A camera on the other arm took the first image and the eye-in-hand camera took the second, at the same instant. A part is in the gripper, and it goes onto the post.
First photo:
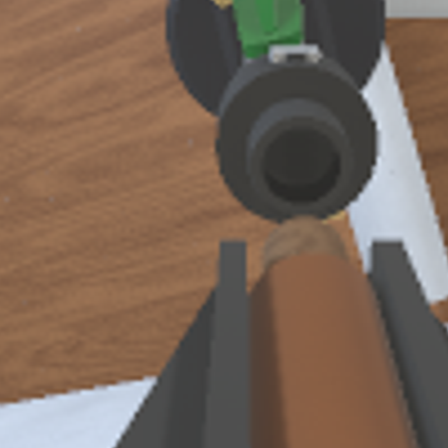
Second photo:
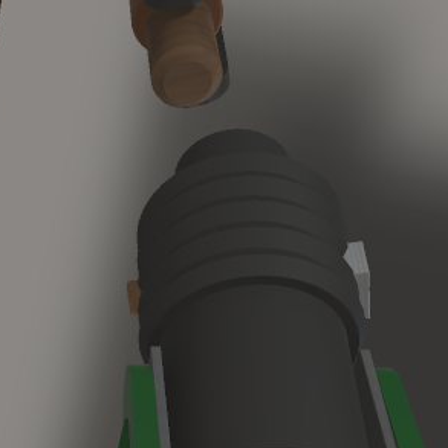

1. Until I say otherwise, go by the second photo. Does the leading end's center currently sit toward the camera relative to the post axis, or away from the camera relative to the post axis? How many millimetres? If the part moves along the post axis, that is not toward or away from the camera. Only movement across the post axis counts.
0.9 mm toward

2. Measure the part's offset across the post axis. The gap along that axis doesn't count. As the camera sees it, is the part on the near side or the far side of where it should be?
the near side

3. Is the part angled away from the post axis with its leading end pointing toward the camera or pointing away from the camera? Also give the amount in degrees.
0°

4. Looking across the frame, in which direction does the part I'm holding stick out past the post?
To the right.

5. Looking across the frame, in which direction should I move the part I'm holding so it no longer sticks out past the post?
To the left.

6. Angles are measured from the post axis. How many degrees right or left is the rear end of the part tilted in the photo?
3° left.

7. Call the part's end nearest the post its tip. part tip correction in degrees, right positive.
-3
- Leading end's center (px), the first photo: (301, 166)
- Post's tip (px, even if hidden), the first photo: (303, 252)
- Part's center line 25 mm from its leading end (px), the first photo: (294, 134)
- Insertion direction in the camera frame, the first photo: [-0.01, 0.37, -0.93]
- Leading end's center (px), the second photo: (232, 175)
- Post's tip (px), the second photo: (187, 83)
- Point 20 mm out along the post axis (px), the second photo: (198, 150)
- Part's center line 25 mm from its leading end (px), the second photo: (244, 286)
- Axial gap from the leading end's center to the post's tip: 29.4 mm
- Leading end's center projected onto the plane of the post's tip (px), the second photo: (212, 72)
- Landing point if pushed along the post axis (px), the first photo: (310, 223)
